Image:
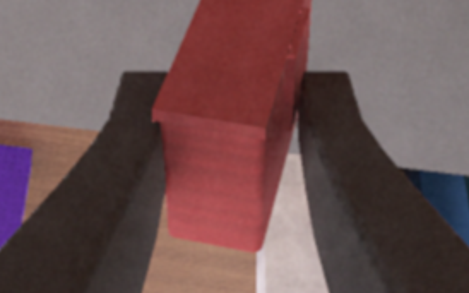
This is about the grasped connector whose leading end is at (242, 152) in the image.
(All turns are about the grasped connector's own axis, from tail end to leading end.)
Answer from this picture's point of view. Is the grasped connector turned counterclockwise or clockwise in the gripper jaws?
clockwise
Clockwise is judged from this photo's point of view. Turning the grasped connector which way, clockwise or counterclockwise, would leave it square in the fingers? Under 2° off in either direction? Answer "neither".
counterclockwise
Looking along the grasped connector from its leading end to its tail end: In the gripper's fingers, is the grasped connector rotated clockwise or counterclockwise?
counterclockwise
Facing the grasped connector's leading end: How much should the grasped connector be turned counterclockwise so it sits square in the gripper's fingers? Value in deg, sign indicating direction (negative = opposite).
-13
